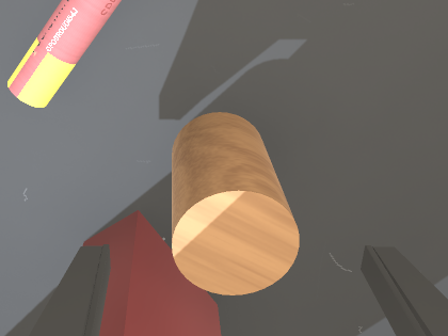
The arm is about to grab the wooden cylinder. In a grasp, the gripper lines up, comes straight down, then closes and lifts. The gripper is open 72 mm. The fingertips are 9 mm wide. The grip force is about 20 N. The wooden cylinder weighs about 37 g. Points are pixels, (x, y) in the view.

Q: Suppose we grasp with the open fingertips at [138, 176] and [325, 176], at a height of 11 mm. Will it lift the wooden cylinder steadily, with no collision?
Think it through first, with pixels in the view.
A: Way in: clear.
The fingers overlap it by 46 mm from their tips.
Width at the pads: 36 mm
Once gripped, the pads press on it head-on.
Weight: about 37 g
Center of mass: [225, 193], 3 mm horizontally from the middle of where it's gripped
The pads can hold that.
Answer: Yes
